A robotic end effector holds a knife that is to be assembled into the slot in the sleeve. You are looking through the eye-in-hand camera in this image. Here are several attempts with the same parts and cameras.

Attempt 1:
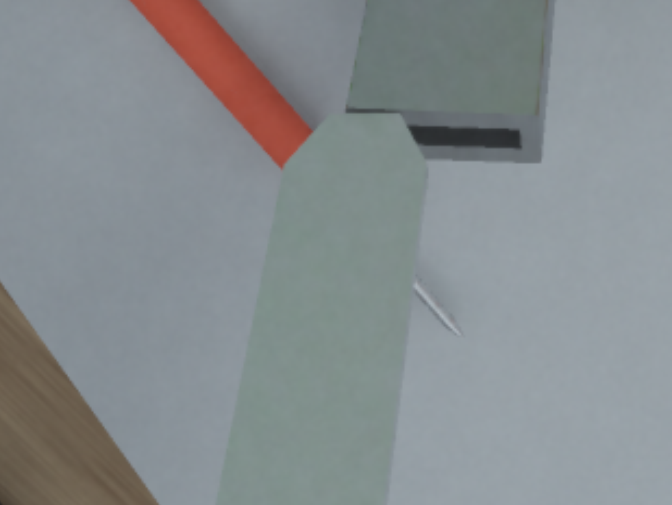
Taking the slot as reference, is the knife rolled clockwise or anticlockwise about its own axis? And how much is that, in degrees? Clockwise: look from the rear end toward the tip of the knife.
anticlockwise, 3°
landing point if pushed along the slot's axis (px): (365, 113)
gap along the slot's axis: 0.4 mm

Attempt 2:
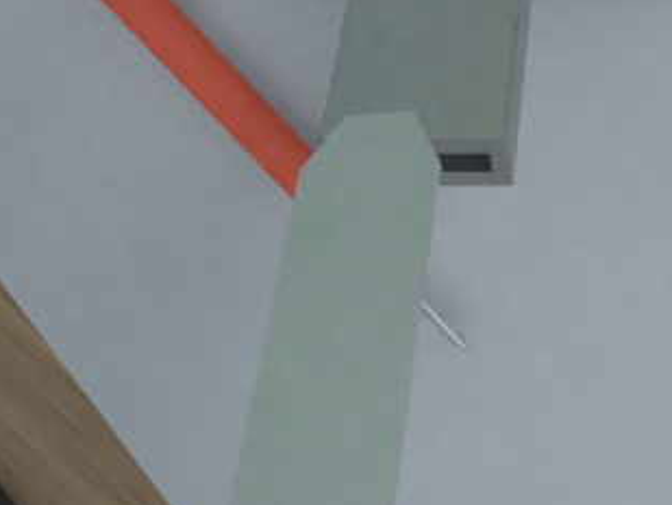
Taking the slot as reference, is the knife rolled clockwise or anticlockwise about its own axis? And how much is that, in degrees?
anticlockwise, 7°
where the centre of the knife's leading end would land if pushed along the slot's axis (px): (380, 114)
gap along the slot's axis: 0.1 mm
